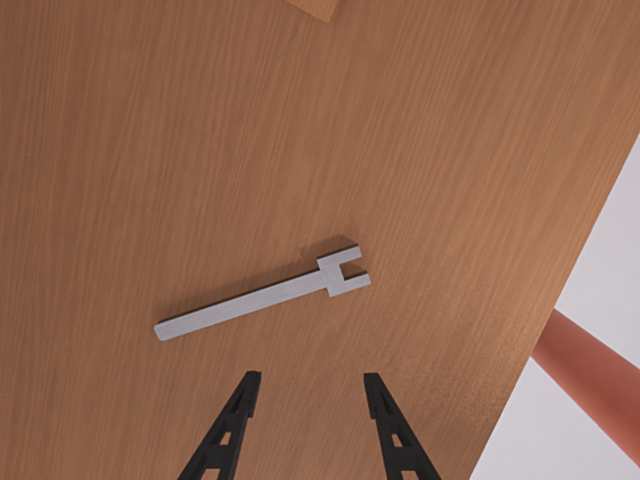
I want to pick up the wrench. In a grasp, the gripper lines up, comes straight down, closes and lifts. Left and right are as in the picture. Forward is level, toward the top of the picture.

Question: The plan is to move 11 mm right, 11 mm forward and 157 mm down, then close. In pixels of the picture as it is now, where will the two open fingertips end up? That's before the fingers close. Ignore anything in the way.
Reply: (301, 248) and (355, 249)

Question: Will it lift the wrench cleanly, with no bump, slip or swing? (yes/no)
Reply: no
